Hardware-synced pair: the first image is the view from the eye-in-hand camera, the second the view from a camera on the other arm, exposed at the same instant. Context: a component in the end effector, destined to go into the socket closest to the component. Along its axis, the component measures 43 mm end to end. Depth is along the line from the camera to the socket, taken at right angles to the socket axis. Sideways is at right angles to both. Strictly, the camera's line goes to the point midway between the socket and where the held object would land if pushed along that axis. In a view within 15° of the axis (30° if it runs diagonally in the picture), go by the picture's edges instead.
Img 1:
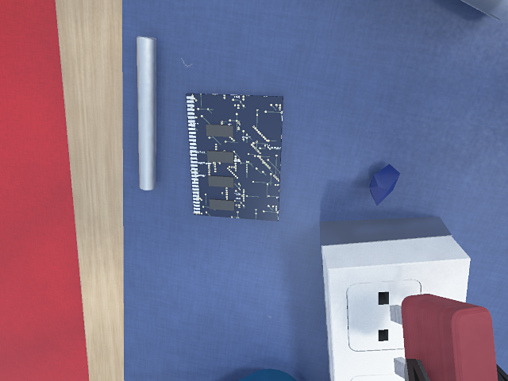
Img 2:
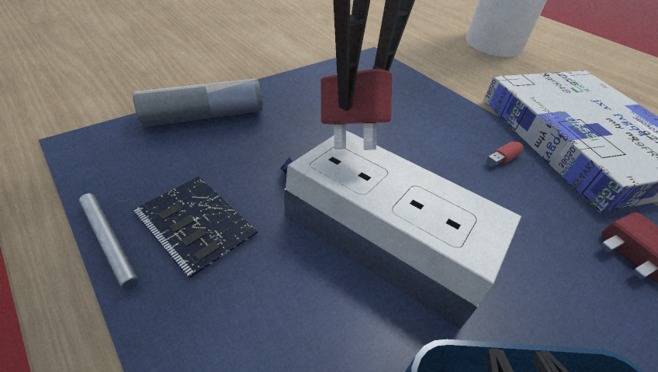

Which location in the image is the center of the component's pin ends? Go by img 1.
[395, 338]
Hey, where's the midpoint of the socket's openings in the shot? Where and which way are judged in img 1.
[383, 317]
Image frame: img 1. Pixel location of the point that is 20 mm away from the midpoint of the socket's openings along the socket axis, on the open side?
[396, 351]
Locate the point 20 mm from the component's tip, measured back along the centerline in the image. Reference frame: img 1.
[428, 353]
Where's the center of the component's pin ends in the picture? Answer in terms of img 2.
[354, 149]
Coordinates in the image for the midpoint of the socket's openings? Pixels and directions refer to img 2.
[349, 168]
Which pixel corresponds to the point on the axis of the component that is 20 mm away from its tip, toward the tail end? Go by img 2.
[354, 115]
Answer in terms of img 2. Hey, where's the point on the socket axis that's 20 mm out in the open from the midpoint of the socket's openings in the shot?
[355, 141]
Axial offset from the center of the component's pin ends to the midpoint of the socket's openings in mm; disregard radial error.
13.3 mm
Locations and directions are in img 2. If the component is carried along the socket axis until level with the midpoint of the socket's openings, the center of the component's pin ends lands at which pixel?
[350, 167]
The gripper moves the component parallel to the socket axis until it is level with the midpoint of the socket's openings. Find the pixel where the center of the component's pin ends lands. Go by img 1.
[386, 316]
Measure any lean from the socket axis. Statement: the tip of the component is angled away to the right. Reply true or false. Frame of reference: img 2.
true
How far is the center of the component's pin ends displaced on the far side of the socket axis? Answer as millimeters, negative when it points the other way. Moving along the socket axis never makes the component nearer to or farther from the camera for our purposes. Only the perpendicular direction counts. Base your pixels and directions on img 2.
1.5
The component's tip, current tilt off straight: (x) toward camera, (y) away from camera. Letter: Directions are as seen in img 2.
x
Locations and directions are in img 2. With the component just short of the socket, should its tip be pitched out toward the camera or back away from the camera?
Back away from the camera
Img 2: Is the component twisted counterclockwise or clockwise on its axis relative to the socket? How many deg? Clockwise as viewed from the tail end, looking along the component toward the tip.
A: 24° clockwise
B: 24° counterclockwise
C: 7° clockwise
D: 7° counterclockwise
C
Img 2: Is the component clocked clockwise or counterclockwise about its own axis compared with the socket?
Clockwise
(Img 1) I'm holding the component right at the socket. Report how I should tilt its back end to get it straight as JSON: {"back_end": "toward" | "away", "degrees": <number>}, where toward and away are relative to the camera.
{"back_end": "away", "degrees": 19}
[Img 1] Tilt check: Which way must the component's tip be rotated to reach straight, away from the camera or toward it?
The tip must be rotated 19° toward the camera.
